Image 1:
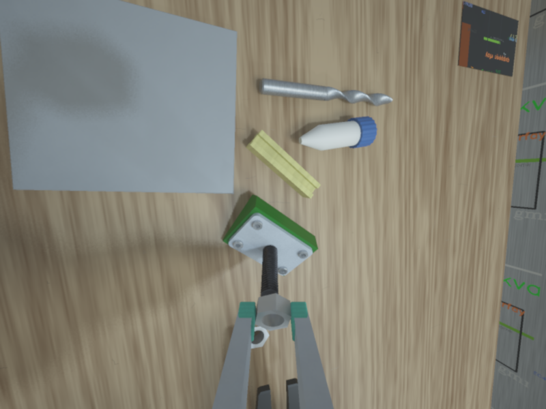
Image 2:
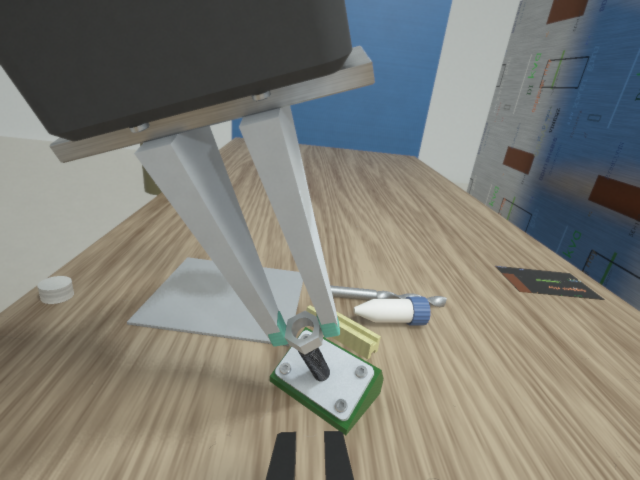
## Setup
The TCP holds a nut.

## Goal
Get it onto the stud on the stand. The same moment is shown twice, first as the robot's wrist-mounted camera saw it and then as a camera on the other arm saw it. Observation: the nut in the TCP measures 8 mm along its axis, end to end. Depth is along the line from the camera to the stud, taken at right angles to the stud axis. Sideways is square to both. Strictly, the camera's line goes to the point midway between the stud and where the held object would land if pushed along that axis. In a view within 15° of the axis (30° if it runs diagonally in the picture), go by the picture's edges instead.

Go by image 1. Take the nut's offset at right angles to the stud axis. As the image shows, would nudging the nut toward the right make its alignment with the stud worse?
Yes
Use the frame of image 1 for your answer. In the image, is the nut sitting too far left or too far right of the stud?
Right
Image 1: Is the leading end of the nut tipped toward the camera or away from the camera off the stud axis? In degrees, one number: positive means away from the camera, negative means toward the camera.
0
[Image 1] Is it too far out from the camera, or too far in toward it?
Too far in toward the camera, 2 mm.
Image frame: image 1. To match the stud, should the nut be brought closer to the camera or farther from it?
Farther
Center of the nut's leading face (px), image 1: (272, 304)
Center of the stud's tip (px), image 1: (269, 296)
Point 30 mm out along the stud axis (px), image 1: (268, 359)
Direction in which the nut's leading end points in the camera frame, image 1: [0.00, -0.53, 0.85]
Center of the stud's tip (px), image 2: (306, 346)
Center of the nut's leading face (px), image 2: (307, 336)
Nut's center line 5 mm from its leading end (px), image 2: (304, 331)
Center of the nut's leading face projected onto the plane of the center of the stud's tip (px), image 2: (310, 341)
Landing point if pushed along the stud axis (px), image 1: (272, 293)
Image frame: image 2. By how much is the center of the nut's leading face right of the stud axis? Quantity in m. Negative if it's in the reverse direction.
0.002
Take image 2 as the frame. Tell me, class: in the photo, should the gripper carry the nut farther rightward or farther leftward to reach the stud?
It should carry it farther leftward.
